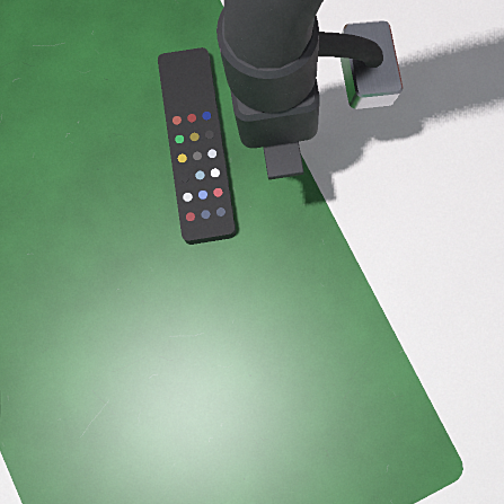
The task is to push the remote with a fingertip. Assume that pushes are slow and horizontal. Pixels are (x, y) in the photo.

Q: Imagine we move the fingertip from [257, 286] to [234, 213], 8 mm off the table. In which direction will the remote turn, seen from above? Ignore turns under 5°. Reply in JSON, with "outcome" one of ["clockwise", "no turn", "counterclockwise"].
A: {"outcome": "no turn"}
